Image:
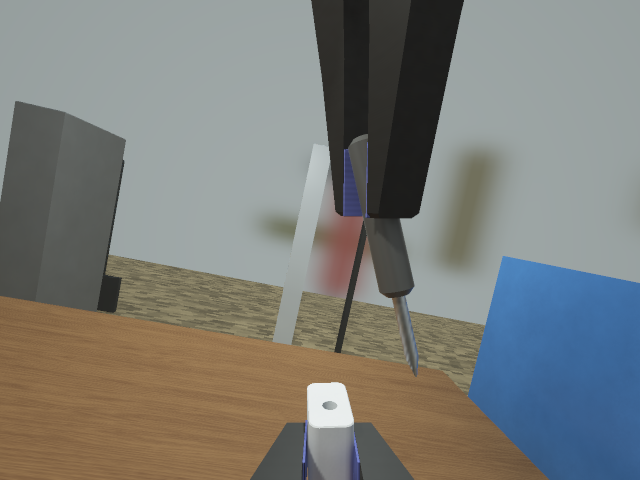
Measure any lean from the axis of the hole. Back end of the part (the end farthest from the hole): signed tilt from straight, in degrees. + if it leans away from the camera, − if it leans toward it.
5°
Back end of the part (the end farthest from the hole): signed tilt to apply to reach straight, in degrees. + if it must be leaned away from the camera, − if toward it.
-5°
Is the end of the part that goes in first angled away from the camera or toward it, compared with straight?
toward
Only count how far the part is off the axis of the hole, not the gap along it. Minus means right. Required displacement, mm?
27.1 mm
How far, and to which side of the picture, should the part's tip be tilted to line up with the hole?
14° to the left
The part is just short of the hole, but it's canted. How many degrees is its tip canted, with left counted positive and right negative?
-14°
